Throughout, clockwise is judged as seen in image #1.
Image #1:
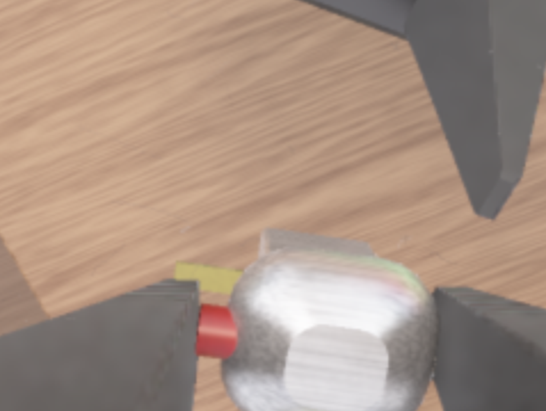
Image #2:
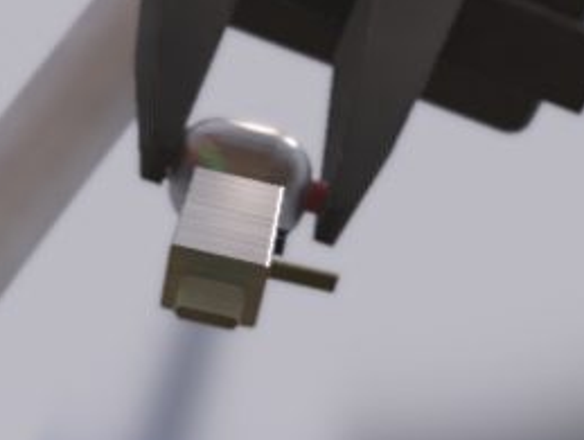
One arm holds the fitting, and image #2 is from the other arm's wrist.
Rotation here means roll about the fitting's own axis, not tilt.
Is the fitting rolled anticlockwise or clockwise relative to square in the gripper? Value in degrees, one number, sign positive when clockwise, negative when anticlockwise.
7
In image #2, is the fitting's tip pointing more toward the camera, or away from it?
Toward
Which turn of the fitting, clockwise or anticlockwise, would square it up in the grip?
Anticlockwise
